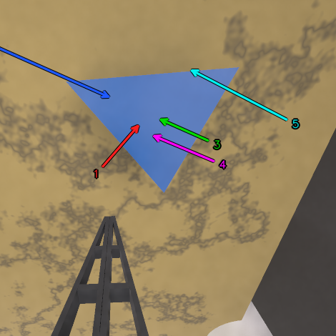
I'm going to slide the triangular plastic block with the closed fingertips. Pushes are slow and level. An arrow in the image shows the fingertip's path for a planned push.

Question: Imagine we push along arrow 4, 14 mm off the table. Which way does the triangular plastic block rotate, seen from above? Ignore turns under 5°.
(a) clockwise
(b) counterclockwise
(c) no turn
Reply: a
